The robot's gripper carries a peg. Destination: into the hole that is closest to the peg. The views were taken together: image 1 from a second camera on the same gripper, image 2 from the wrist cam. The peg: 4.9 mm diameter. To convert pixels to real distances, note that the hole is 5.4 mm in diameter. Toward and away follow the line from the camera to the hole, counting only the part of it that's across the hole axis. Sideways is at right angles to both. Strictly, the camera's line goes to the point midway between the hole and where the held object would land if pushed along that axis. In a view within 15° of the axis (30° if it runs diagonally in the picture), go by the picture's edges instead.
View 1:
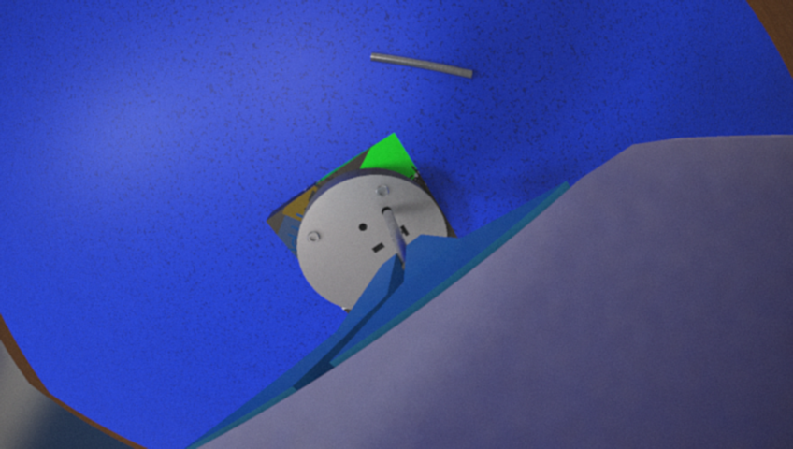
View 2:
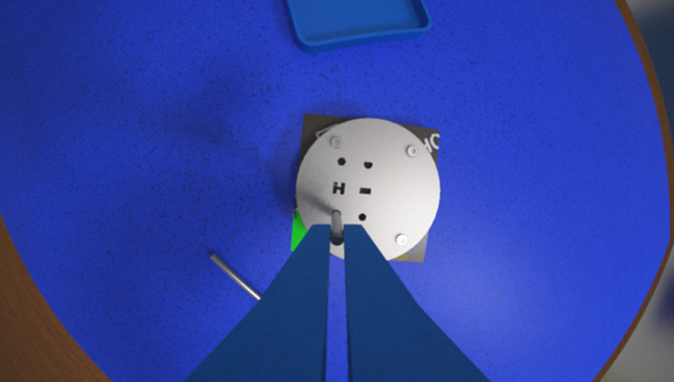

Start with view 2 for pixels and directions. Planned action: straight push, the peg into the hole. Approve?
Yes. It's lined up and straight, so guide it straight in.
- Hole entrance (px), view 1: (386, 211)
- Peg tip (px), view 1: (388, 214)
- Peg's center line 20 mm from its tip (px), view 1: (394, 231)
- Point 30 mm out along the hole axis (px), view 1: (397, 236)
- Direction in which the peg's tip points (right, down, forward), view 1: [-0.17, -0.38, 0.91]
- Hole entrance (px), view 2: (336, 214)
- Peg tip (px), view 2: (336, 216)
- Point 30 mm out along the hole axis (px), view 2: (336, 225)
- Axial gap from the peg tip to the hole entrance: 5 mm
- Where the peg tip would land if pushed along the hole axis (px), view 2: (336, 214)
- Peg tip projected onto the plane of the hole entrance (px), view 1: (386, 211)
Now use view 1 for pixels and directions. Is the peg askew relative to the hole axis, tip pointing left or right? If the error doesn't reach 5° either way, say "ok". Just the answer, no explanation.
ok
